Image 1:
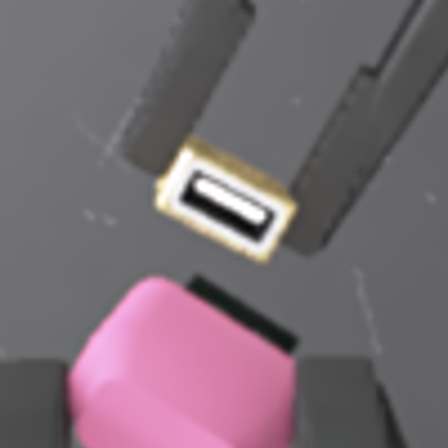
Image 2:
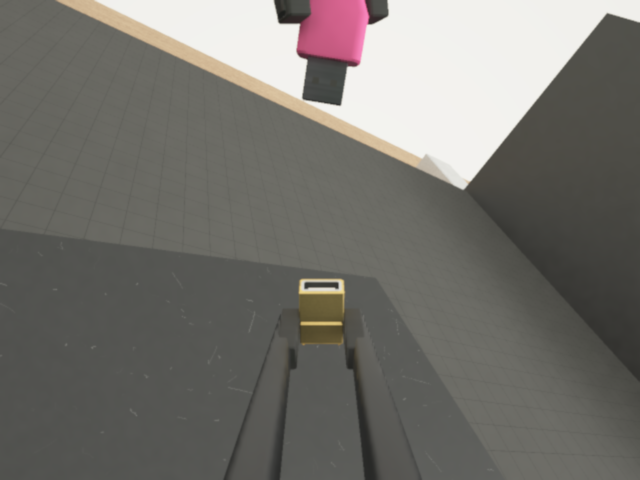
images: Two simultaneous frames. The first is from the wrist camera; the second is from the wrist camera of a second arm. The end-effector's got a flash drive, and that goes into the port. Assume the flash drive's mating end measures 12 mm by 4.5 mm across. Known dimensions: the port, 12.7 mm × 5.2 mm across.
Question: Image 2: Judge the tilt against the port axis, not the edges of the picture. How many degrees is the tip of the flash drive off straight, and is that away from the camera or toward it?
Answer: 14.9°, toward the camera
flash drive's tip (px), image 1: [237, 322]
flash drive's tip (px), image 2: [321, 102]

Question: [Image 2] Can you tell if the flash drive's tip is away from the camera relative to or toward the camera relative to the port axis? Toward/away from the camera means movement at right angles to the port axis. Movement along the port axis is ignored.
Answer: away

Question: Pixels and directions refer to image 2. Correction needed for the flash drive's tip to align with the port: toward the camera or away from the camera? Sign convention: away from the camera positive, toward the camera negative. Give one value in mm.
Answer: -3.2
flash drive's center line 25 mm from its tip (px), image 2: [335, 12]
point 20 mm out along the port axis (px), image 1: [233, 229]
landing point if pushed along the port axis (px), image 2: [321, 280]
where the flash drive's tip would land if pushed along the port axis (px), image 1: [216, 228]
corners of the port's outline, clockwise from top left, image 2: [304, 281], [338, 281], [339, 289], [303, 289]

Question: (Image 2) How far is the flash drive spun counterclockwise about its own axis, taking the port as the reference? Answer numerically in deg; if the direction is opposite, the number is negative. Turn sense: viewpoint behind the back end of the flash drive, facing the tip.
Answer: -2.0
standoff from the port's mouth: 63.5 mm

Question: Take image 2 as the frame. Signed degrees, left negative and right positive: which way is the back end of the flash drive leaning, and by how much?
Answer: +8.9°
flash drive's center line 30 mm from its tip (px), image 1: [158, 443]
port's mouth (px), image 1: [227, 207]
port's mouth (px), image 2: [321, 285]
